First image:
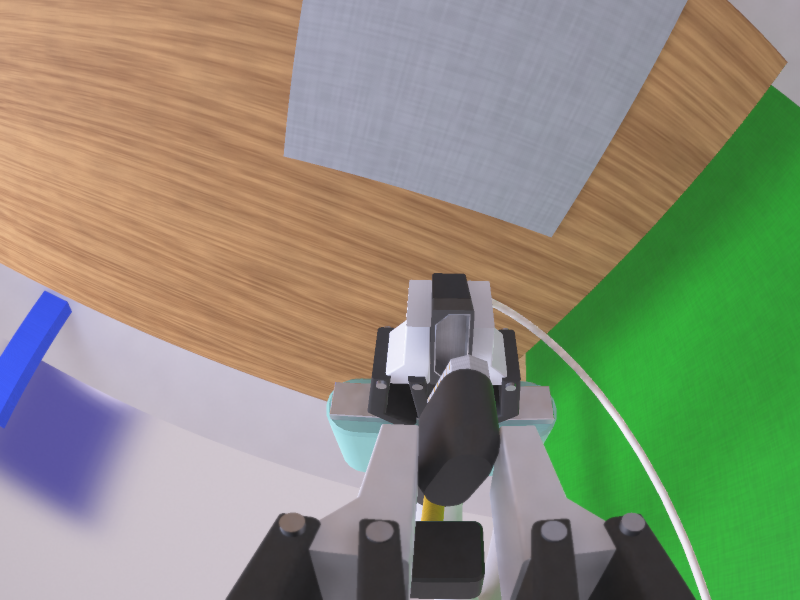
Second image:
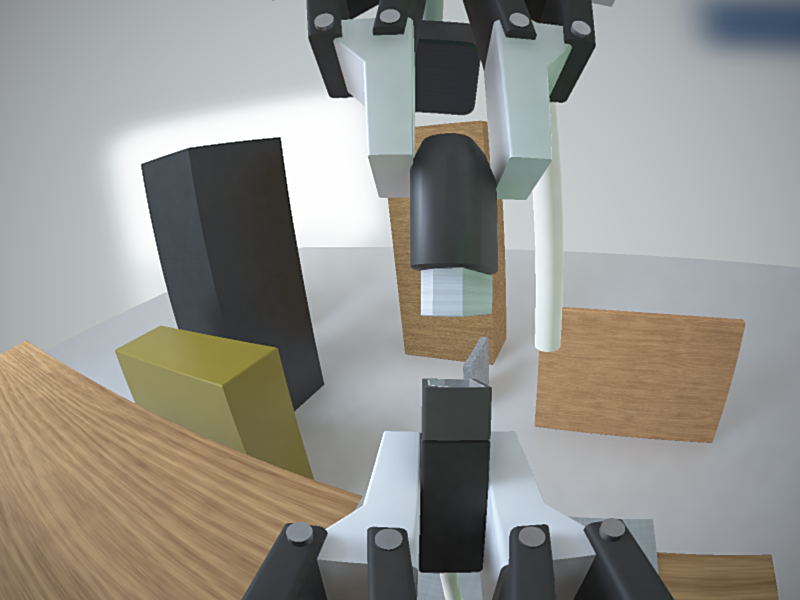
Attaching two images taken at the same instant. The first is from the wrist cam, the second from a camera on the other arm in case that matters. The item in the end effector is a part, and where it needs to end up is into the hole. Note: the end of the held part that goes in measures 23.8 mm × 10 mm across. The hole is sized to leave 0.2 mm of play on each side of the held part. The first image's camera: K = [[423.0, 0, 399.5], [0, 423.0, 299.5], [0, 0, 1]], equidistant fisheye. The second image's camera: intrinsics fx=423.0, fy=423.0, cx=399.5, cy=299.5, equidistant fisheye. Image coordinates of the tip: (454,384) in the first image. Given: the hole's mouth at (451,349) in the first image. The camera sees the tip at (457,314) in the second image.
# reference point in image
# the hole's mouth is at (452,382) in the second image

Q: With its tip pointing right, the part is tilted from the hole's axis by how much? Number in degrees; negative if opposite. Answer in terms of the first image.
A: 1
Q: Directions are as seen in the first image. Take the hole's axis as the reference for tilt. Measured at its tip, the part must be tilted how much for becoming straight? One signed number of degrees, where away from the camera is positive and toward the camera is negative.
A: +7°
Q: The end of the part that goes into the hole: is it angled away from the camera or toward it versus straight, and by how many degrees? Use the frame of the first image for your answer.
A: Toward the camera, 7°
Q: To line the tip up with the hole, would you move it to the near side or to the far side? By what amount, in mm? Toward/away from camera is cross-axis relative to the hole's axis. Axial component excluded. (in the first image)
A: 4.5 mm to the near side
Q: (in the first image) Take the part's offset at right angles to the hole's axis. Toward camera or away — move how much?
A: 4.5 mm toward the camera.
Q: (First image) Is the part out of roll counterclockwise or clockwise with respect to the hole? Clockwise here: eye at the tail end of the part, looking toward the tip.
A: Clockwise
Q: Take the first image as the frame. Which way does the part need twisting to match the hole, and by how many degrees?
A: Counterclockwise, 23°
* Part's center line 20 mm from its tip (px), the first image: (455,431)
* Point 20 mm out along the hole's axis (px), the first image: (453,380)
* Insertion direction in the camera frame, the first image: [0.08, -0.35, 0.93]
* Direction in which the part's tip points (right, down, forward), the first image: [0.08, -0.46, 0.89]
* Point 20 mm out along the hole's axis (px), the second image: (453,294)
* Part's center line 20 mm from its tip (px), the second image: (456,223)
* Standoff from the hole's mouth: 15.0 mm
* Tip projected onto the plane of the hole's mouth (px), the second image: (456,384)
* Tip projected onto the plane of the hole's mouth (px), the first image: (452,361)
